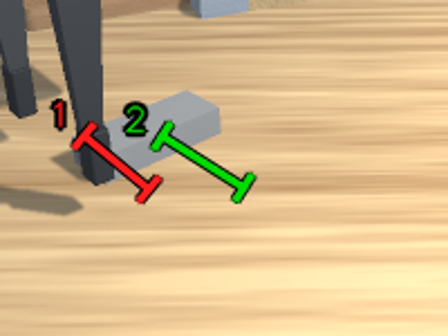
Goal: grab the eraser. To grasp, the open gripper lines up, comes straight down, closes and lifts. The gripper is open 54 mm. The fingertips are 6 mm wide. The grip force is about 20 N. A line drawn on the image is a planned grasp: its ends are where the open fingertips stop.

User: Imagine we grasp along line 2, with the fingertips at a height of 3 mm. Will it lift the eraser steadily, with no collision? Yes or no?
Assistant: No
